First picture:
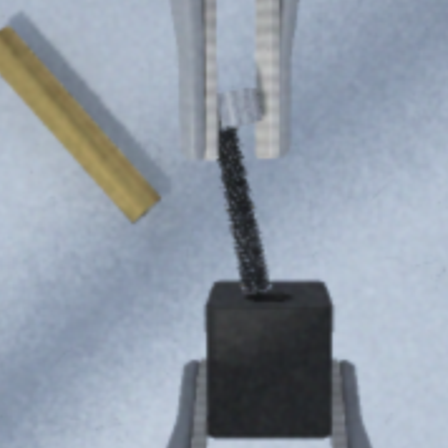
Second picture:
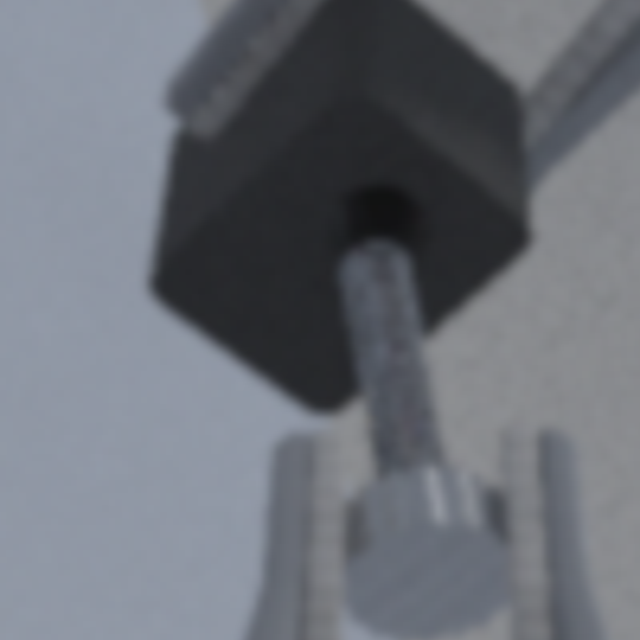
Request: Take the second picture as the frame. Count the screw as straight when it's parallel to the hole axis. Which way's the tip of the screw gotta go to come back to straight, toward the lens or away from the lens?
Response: Away
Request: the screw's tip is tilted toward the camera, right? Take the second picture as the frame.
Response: yes
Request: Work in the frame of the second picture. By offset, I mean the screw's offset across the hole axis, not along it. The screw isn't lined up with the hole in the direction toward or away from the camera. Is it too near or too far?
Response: Too far
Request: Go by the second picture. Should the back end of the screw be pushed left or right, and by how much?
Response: Left, 7.6°
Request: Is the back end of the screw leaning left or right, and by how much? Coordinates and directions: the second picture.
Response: Right, 7.6°
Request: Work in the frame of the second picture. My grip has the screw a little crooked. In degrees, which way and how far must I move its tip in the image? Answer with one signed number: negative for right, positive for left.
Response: -7.6°
